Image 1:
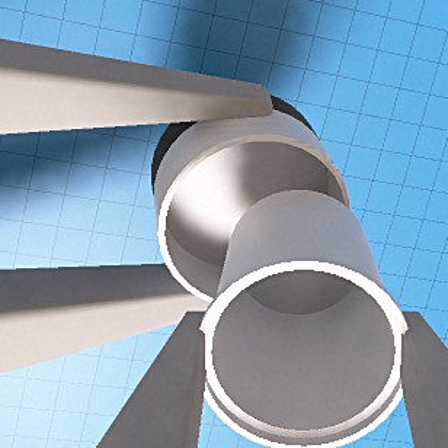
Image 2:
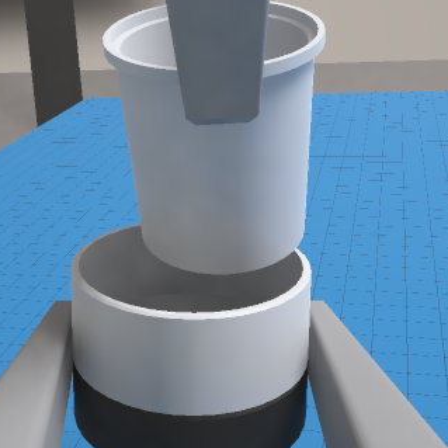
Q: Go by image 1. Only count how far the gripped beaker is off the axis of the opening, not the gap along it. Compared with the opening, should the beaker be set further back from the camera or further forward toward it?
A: Further forward

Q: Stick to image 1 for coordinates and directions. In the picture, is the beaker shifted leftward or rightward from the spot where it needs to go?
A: It's shifted rightward.

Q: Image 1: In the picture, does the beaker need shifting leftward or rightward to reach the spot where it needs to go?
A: It needs shifting leftward.

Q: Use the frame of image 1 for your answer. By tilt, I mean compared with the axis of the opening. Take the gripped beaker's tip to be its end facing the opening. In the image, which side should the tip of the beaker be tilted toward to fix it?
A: Left

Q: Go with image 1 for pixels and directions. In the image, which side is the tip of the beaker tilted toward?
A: Right

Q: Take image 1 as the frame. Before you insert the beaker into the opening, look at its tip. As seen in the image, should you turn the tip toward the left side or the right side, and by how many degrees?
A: The left side, 9 degrees

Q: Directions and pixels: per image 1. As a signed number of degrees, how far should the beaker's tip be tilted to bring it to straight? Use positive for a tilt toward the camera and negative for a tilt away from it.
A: +7°

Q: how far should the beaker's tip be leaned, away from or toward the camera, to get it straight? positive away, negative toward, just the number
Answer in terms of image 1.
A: -7°

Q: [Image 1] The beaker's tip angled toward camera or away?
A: away
